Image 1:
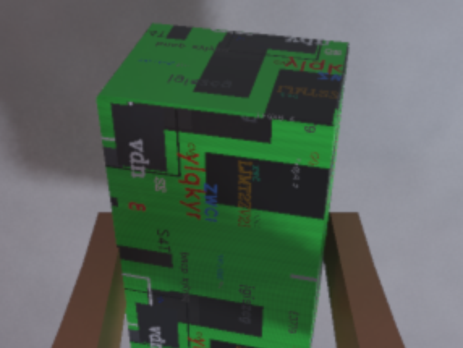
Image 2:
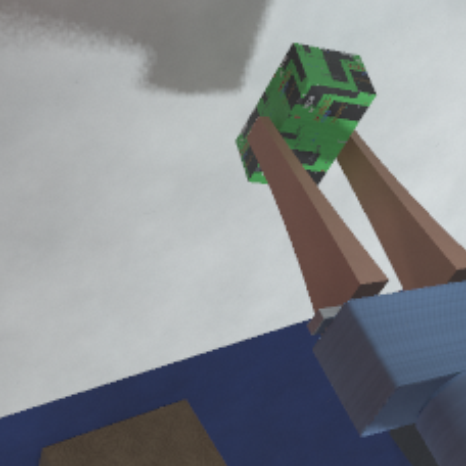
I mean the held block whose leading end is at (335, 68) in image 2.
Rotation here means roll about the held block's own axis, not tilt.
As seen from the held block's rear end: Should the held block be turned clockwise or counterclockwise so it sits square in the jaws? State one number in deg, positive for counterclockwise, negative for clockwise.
-13
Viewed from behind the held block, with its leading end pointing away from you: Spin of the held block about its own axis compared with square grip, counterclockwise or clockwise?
counterclockwise
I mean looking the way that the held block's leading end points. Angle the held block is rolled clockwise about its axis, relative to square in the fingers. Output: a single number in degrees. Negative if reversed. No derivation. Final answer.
-13
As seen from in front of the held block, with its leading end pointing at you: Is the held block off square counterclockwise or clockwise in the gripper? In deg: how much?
13° clockwise
